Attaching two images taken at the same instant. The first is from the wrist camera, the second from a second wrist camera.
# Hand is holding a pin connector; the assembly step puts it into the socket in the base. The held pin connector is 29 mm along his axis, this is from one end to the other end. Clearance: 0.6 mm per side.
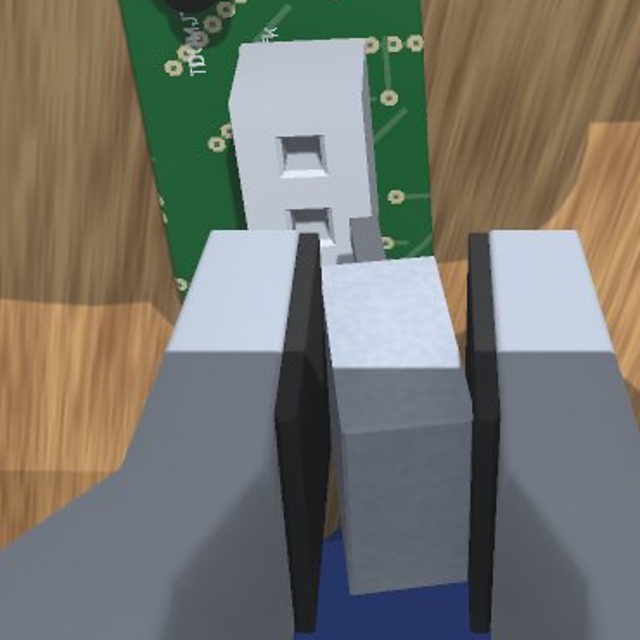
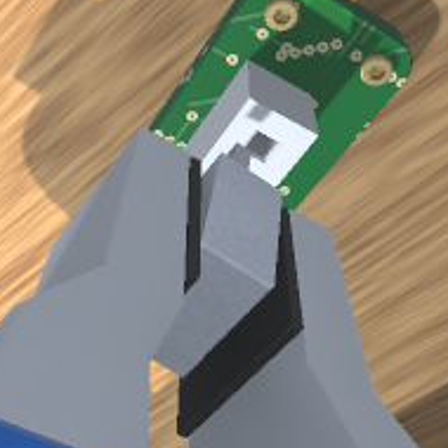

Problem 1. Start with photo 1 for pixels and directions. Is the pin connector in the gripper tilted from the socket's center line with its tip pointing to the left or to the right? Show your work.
Tip at [365, 265]
20 mm back along its center line: [393, 422]
If it were straight, that would be at [358, 425]
The difference has a component of 35.2 px to the right
At about 13.18 px/mm, that's 35.2 / 13.18 = 2.7 mm
Its back end leans asin(2.7 / 20) = 8° that way, so its tip points to the left
Final answer: left

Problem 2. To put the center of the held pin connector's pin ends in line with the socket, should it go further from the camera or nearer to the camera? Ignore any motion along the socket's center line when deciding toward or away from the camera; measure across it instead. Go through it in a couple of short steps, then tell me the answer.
Photo 1: tip at [365, 265], socket at [306, 193]
Photo 2: tip at [222, 173], socket at [246, 165]
Let g be the gap along the axis, d the offset away from photo 1's camera, and s the offset to the right in photo 1
s ≈ 5.9 mm
In photo 1 it looks 5.7 mm out along the axis: 0.56 g + 0.83 d - 0.04 s = 5.7
In photo 2 it looks 0.9 mm out along the axis: 0.58 g - 0.59 d - 0.56 s = 0.9
Solving: g = 8.6 mm, d = 1.3 mm
Final answer: nearer

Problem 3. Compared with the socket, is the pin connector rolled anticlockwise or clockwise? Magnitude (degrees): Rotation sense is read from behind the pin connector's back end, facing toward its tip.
3° clockwise
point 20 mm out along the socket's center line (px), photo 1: [290, 332]
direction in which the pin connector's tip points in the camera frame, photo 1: [-0.15, -0.58, 0.80]
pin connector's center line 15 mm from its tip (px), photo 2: [208, 237]
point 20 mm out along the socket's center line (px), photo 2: [250, 255]
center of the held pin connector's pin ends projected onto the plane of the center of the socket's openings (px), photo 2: [222, 138]
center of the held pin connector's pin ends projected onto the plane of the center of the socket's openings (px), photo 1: [367, 209]
